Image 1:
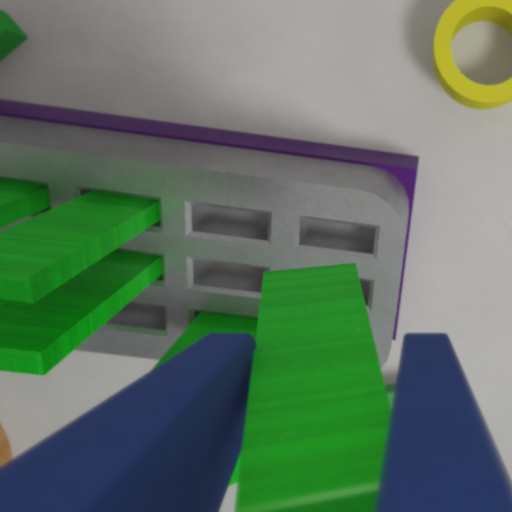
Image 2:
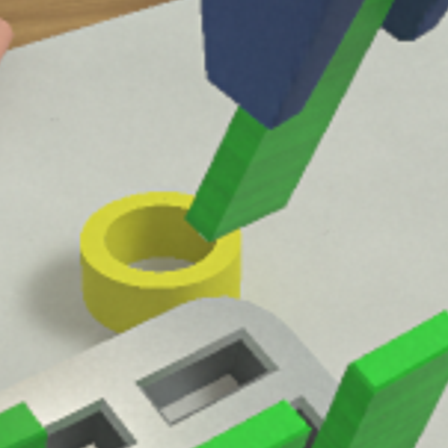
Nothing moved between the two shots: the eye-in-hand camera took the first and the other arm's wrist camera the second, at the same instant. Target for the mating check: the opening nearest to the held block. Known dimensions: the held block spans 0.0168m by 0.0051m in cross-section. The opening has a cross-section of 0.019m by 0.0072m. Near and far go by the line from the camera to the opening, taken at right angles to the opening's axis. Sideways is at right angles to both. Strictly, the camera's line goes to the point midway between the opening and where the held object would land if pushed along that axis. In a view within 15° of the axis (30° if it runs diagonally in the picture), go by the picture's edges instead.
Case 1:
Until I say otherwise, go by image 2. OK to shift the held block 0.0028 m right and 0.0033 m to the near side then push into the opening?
No. Swing the held block's rear end 9.2° left and 10.3° to the near side, pivoting on its tip. Twist it 7.9° clockwise, as seen from its rear end. Then make that move, and slide it straight in.
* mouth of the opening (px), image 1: (336, 237)
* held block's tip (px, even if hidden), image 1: (311, 277)
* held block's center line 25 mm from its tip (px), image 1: (316, 353)
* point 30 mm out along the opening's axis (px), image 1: (309, 290)
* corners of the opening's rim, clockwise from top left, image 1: (299, 219), (375, 229), (372, 255), (297, 246)
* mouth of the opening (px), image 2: (207, 375)
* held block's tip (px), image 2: (234, 215)
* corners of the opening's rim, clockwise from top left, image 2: (143, 384), (242, 334), (270, 367), (171, 418)
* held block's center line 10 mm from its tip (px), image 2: (261, 161)
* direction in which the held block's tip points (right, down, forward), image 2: [-0.27, 0.73, 0.63]
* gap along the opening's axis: 0.0327 m
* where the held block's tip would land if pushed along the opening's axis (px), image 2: (195, 354)
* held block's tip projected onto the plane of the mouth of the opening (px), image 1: (340, 222)
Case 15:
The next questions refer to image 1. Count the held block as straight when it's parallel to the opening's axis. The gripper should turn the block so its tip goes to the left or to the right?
So the tip goes to the right.
